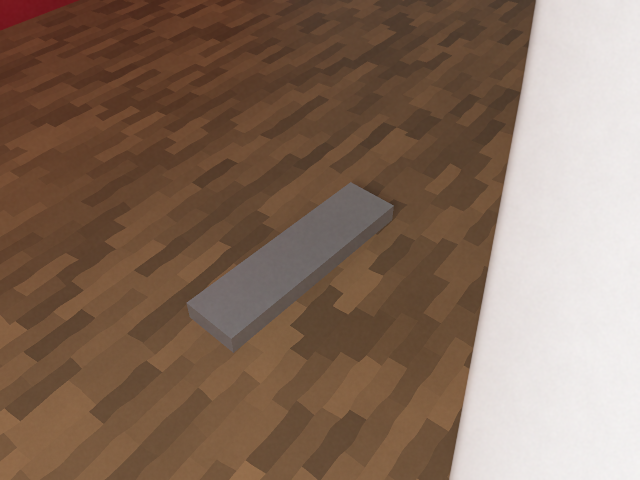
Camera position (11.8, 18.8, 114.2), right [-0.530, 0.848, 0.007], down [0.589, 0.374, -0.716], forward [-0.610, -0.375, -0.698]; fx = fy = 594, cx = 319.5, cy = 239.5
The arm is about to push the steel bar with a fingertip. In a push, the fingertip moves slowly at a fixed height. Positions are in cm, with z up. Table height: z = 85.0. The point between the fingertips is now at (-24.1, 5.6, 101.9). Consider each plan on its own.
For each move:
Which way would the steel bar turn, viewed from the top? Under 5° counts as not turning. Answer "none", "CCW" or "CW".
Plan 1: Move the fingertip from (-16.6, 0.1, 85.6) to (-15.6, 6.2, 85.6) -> CW
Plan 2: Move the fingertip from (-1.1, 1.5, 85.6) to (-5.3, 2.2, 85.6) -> none
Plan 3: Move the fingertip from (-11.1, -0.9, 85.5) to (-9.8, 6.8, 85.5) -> CCW
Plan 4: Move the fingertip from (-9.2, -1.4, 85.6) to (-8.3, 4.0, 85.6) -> CCW
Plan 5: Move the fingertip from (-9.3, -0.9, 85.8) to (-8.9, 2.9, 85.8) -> CCW
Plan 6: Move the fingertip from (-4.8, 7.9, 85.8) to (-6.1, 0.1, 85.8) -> CW
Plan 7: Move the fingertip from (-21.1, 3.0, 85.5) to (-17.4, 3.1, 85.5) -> none
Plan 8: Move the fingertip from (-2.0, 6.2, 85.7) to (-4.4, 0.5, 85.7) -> CW
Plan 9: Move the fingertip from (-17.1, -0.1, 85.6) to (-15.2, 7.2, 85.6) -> CW
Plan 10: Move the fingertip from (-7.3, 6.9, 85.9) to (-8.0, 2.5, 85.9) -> CW
